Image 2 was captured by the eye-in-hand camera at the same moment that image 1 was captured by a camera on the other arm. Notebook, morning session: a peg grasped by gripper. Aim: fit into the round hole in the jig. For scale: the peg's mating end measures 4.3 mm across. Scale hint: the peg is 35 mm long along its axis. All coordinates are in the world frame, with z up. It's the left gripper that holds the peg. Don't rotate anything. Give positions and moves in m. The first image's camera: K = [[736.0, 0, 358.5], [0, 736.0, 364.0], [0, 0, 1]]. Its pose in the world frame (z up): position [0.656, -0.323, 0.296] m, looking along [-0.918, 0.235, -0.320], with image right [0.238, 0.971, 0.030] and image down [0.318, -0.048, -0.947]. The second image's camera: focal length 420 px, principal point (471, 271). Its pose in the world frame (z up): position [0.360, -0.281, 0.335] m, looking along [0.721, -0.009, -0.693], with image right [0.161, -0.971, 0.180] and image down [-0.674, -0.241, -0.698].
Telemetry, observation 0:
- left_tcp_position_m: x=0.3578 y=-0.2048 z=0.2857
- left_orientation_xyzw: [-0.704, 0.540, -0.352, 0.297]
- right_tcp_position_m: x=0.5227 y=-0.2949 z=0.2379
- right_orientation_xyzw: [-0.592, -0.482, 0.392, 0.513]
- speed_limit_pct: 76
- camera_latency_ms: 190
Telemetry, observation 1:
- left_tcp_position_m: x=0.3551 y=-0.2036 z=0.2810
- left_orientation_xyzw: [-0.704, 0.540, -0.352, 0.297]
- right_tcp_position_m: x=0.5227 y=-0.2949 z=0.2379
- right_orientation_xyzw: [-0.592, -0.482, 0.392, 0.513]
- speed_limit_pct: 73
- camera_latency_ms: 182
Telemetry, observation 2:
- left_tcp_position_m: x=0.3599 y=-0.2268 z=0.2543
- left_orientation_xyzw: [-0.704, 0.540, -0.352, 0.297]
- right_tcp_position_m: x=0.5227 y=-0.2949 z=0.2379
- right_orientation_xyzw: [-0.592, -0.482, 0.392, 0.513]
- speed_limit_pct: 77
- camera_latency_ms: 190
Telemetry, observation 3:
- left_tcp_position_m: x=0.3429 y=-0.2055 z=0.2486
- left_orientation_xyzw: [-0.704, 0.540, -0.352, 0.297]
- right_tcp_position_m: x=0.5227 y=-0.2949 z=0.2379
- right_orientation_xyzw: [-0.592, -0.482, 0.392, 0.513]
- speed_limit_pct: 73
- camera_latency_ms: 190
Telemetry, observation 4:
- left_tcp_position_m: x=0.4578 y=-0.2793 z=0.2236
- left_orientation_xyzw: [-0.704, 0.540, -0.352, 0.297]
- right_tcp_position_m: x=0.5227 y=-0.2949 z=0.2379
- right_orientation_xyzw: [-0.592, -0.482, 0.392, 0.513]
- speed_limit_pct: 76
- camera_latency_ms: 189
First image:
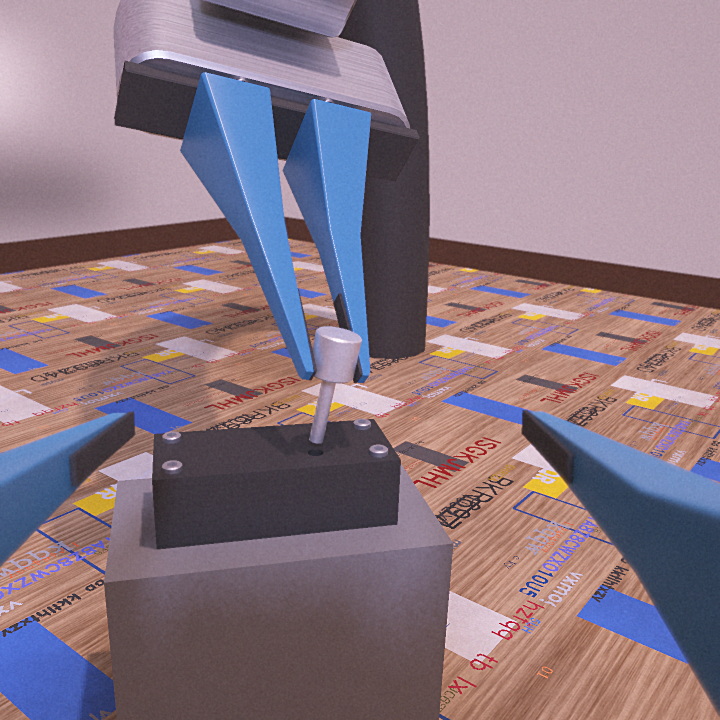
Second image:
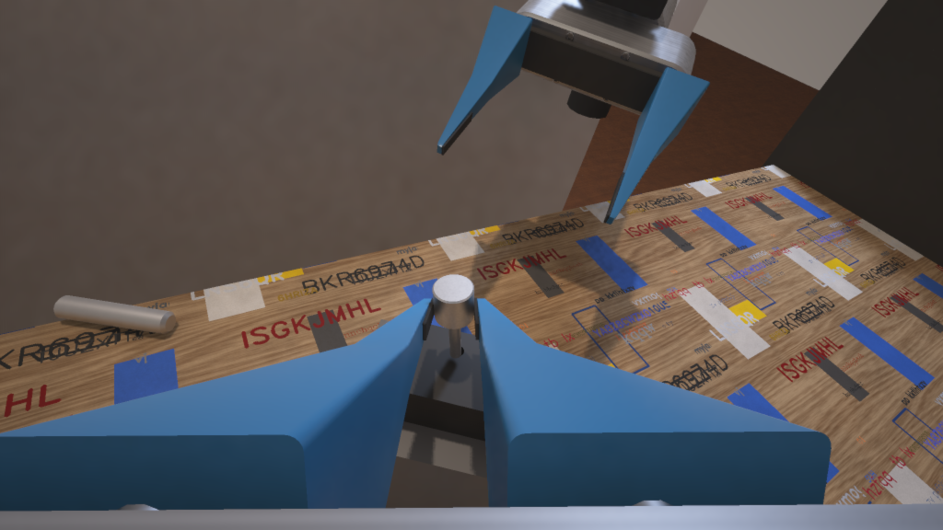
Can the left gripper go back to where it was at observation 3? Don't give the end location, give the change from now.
x=-0.1149 y=0.0738 z=0.0250
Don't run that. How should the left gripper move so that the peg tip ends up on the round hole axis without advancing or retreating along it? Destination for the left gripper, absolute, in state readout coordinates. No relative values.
x=0.4612 y=-0.2801 z=0.2236
